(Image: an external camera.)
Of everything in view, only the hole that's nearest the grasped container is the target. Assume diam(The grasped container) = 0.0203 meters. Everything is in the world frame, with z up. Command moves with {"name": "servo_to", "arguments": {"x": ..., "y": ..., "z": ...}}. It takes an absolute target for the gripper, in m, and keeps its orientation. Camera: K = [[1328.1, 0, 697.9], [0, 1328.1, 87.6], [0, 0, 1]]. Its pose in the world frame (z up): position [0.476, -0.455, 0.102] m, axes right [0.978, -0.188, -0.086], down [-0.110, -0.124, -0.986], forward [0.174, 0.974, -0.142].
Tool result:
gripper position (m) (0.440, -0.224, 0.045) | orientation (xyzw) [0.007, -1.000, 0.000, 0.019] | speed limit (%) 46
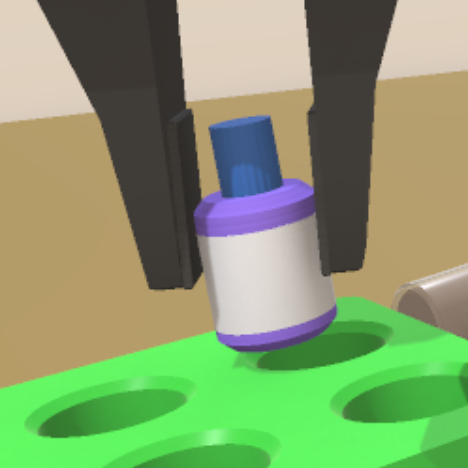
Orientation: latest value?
[0.007, -1.000, 0.000, 0.019]
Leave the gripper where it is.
{"name": "servo_to", "arguments": {"x": 0.440, "y": -0.224, "z": 0.045}}
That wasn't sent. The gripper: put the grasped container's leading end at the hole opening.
{"name": "servo_to", "arguments": {"x": 0.446, "y": -0.217, "z": 0.040}}
